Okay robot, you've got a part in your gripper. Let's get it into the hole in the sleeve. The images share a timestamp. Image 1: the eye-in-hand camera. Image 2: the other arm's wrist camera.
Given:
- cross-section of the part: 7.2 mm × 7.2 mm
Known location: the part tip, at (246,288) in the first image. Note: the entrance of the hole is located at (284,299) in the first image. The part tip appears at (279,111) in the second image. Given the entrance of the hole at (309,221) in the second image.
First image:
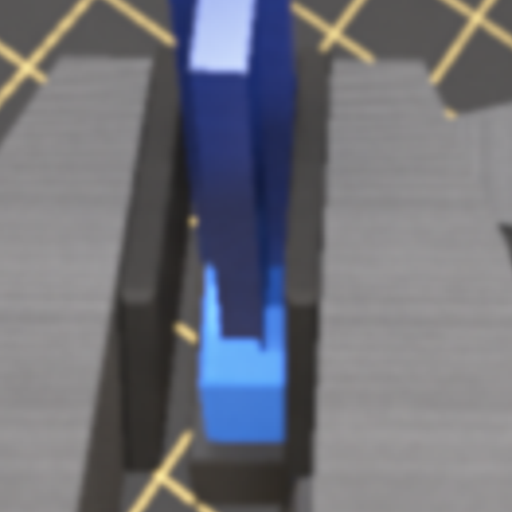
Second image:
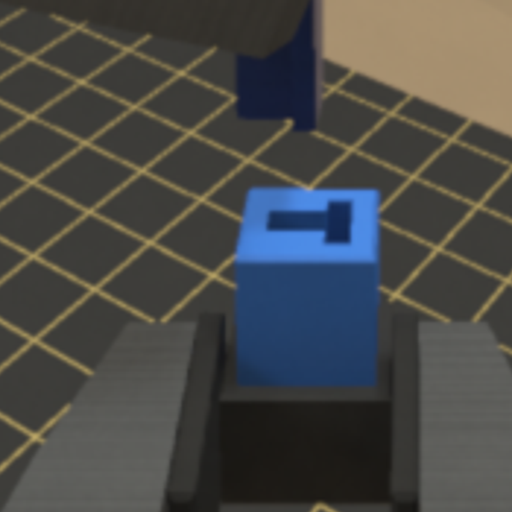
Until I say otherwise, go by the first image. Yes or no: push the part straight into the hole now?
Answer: No. Twist the part 3 degrees counterclockwise, as seen from its rear end. Shift the part 3 mm right and 2 mm farther from the camera. Then guide it straight in.
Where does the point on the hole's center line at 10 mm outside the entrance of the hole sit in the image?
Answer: (282,246)
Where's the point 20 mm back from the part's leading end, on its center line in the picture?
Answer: (237,168)
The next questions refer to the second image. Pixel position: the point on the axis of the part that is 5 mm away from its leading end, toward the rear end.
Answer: (278,60)
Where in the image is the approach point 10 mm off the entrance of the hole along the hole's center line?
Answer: (308,118)
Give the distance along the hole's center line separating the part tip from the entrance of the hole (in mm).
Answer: 9
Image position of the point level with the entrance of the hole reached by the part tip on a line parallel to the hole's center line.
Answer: (281,207)
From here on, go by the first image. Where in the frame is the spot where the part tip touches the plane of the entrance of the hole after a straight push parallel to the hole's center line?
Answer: (250,336)
